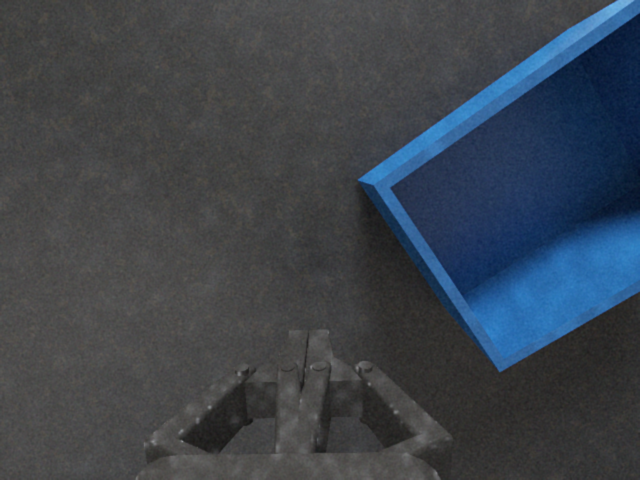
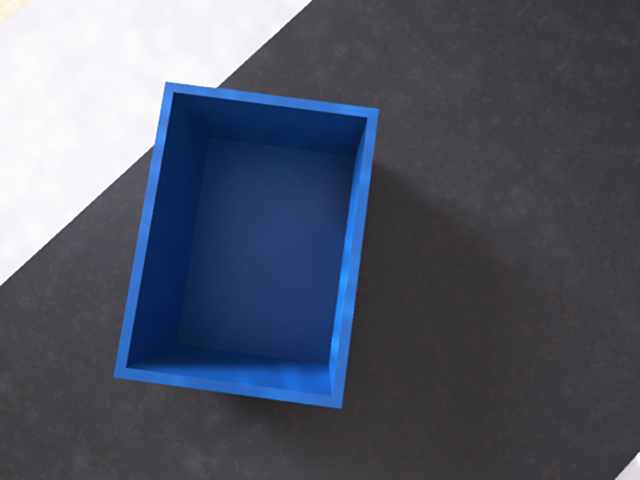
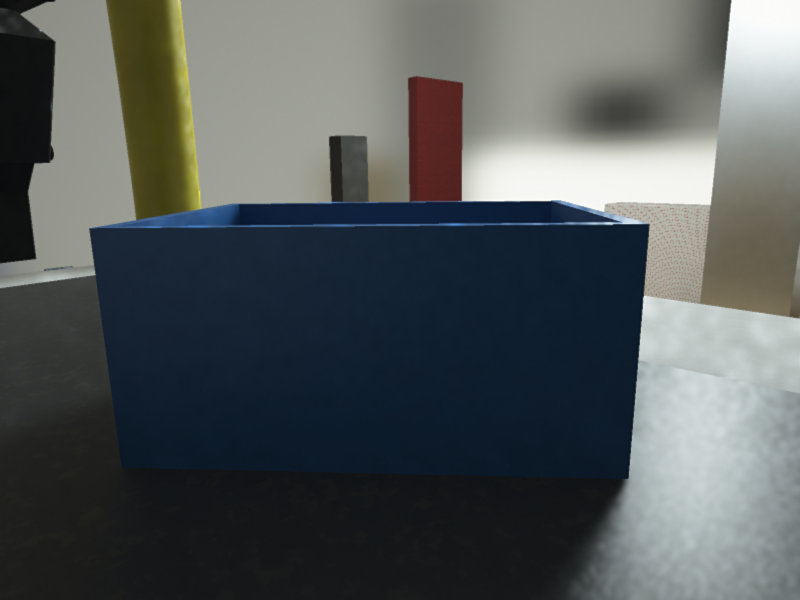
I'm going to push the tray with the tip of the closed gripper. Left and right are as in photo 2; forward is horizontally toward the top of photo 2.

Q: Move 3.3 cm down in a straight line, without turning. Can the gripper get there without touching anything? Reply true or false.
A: true
